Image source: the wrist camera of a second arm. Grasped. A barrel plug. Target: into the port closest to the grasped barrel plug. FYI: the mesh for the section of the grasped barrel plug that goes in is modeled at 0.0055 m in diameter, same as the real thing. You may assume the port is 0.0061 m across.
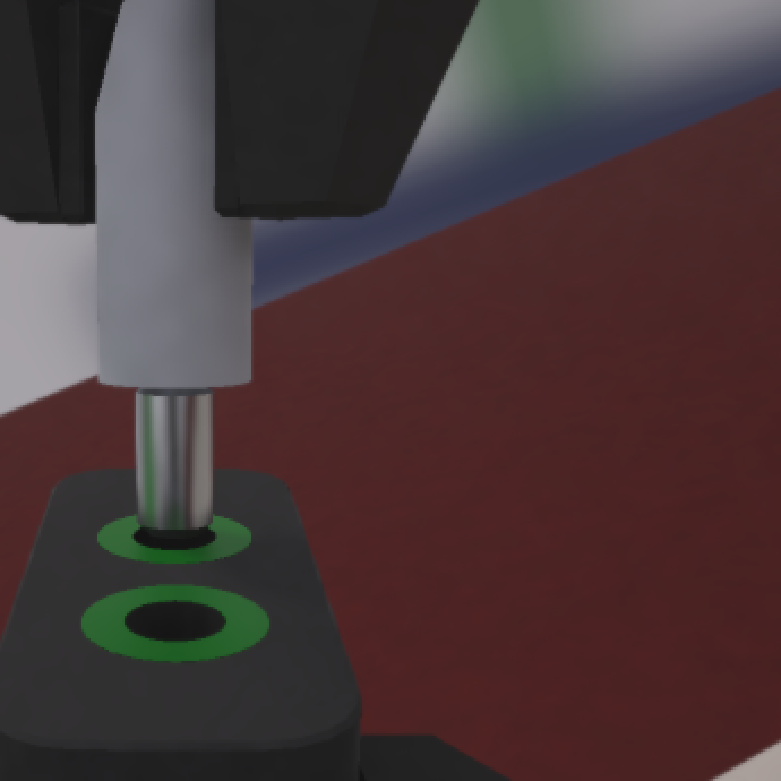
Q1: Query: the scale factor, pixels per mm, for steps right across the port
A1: 13.9
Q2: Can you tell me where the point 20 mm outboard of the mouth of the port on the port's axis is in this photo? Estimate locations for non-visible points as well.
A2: (174,255)
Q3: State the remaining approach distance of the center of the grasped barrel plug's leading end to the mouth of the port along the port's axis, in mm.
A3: 0 mm
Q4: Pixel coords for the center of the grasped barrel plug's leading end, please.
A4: (175,532)
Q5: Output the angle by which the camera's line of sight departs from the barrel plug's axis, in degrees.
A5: 76.4
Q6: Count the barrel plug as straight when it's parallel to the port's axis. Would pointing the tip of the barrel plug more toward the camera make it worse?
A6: Yes
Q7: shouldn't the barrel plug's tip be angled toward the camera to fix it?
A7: no
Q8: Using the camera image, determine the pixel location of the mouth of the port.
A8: (174,536)
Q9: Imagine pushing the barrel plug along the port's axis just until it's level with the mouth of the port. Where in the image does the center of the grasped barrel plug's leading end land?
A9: (175,535)
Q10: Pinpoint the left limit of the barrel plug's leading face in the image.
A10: (148,532)
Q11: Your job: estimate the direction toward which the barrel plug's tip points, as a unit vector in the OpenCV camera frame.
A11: [0.00, 0.98, 0.18]
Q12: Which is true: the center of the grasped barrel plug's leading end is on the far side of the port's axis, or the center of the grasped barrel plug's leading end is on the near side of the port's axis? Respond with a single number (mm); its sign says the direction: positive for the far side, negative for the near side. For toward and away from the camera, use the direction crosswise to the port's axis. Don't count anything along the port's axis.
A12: 0
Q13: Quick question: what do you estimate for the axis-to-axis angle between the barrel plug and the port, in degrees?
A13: 5.7
